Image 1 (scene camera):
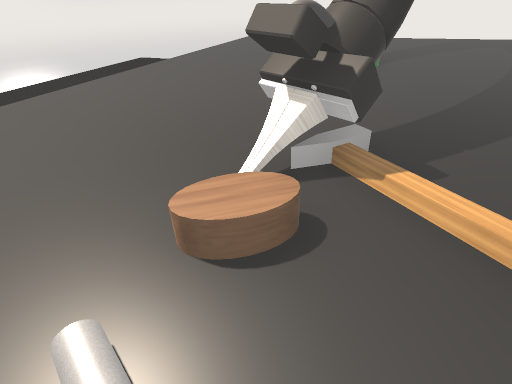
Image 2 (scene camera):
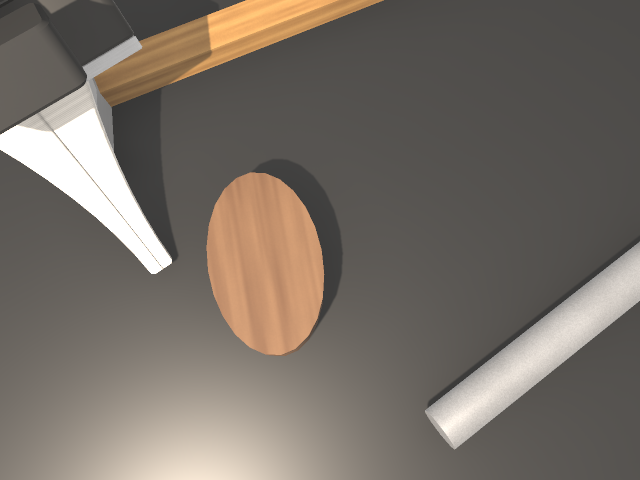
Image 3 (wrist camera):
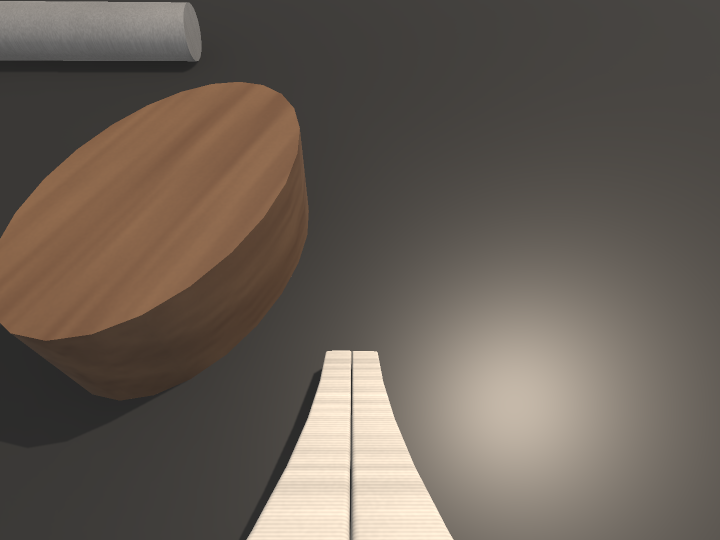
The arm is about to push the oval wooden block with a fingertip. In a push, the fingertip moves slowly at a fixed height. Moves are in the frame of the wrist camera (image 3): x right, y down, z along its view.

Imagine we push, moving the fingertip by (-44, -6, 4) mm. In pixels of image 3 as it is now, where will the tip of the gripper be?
(178, 330)

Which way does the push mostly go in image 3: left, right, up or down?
left

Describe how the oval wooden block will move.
It slides, and turns clockwise by about 20° (seen from above).
